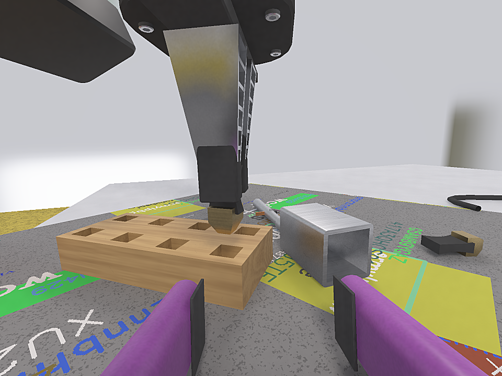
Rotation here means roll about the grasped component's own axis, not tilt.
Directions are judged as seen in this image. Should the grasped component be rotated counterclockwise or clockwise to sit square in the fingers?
counterclockwise
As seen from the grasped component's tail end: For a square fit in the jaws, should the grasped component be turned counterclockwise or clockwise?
counterclockwise
